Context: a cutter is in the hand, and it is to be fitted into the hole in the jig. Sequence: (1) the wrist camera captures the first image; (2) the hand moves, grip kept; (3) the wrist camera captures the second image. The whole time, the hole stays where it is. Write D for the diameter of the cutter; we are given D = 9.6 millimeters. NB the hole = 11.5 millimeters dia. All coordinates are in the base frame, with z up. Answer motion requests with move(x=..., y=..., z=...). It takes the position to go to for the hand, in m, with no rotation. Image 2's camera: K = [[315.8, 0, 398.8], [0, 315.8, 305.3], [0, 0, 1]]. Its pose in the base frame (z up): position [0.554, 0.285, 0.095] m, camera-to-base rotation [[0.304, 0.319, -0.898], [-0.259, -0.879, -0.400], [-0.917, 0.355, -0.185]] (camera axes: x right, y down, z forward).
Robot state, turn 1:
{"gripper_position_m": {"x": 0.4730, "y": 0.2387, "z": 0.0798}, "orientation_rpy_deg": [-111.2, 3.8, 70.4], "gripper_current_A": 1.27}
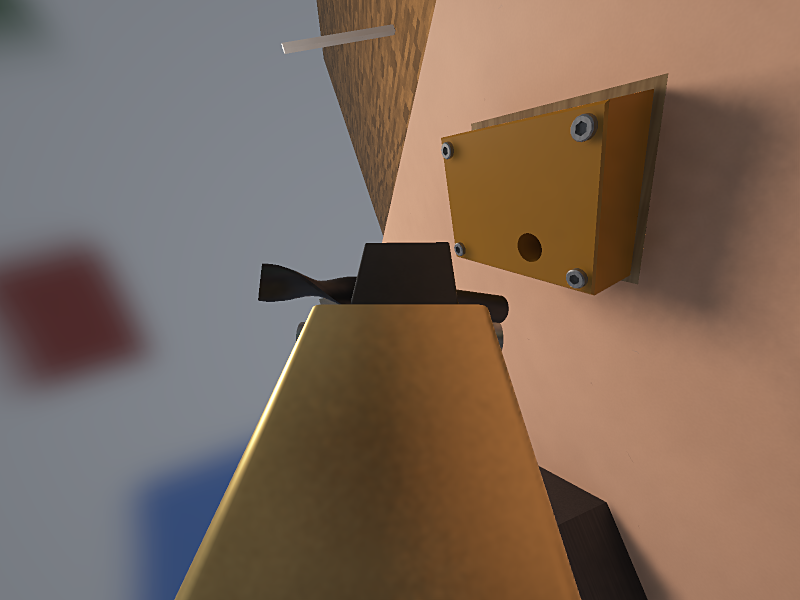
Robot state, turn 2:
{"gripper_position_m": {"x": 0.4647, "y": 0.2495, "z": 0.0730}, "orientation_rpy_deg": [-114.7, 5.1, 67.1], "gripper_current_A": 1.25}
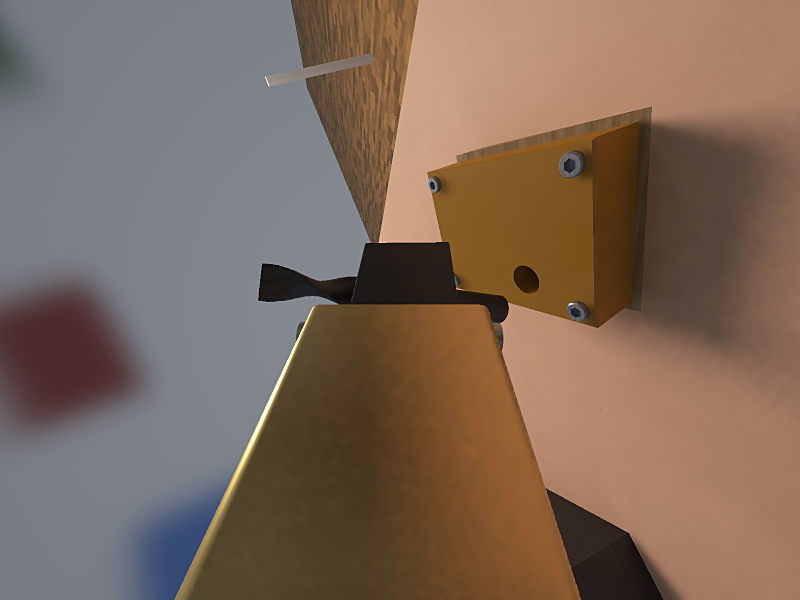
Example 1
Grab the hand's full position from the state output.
{"x": 0.4647, "y": 0.2495, "z": 0.0730}
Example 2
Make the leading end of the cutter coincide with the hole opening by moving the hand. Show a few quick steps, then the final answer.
Now at {"x": 0.4647, "y": 0.2495, "z": 0.0730}
Move by {"x": -0.0090, "y": 0.0023, "z": -0.0175}
x: 0.4647 - 0.0090 = 0.4557
y: 0.2495 + 0.0023 = 0.2518
z: 0.0730 - 0.0175 = 0.0555
Answer: move(x=0.4557, y=0.2518, z=0.0555)
